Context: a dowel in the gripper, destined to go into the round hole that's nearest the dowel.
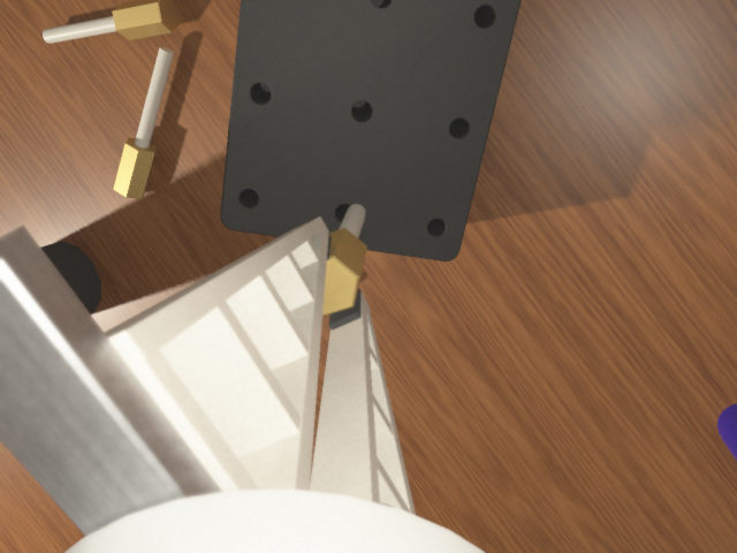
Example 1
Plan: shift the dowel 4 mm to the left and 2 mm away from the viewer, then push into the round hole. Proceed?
Not yet. Tilt the dowel's tail end 7° to the right and 4° away from the viewer, pivoting on its tip. Then make that move, and slide it straight in.
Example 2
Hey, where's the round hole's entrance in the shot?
(344, 213)
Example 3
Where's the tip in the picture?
(356, 213)
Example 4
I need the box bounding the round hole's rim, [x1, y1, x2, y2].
[334, 204, 354, 222]
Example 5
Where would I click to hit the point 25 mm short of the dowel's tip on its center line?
(349, 231)
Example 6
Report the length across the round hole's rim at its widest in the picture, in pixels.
19
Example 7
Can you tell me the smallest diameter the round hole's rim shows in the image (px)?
18
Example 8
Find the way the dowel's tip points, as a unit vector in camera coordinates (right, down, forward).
[0.08, -0.33, 0.94]
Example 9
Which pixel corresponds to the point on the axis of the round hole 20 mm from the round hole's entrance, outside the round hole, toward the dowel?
(345, 230)
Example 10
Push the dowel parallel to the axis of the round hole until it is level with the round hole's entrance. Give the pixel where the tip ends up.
(355, 208)
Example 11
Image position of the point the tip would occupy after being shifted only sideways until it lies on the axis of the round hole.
(344, 218)
